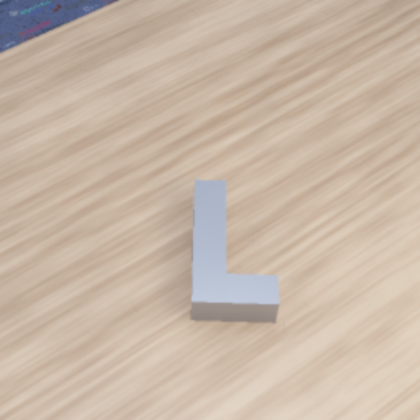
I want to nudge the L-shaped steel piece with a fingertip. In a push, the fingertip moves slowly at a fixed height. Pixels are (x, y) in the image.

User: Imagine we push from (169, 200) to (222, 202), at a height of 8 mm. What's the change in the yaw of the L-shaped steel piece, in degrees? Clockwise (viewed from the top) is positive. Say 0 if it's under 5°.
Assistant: 28

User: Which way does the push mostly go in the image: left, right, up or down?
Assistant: right
